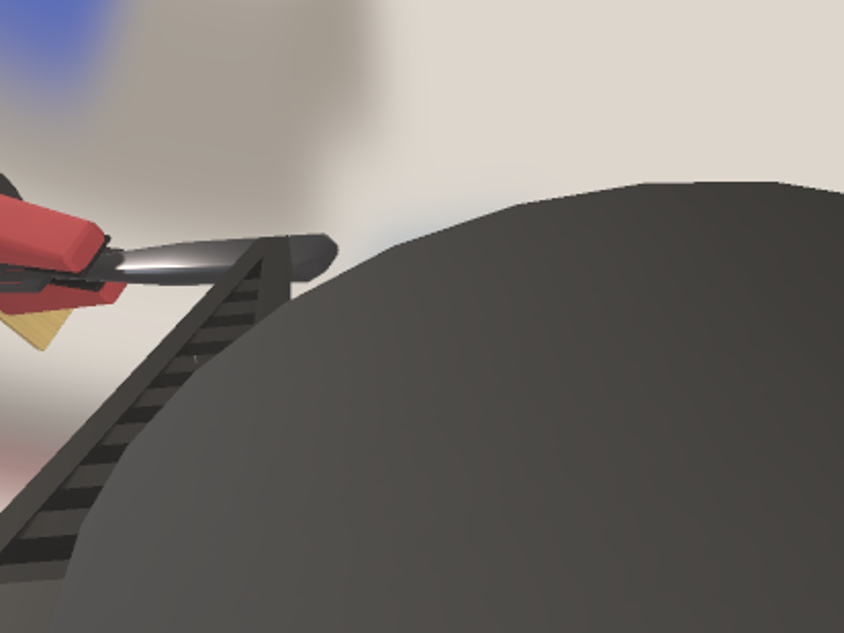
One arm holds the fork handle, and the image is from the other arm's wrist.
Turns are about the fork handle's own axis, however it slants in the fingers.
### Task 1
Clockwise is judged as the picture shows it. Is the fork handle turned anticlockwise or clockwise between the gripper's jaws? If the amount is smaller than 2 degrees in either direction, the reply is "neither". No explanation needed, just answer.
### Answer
Clockwise
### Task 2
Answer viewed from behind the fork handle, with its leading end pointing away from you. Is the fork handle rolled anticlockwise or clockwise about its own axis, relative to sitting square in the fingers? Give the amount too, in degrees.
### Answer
Anticlockwise, 12 degrees
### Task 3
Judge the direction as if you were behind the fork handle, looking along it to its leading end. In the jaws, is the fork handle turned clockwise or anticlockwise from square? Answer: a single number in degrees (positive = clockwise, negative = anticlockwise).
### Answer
-12
